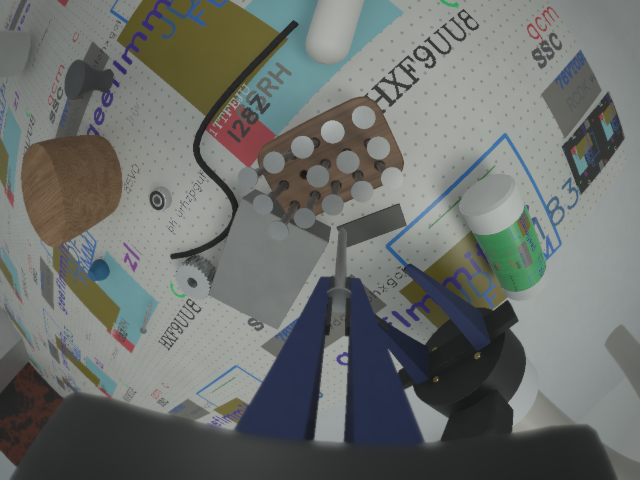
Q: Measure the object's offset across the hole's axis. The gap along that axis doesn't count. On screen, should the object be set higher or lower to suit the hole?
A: higher
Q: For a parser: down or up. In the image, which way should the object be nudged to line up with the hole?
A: up
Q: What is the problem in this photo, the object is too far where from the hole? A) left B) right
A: B
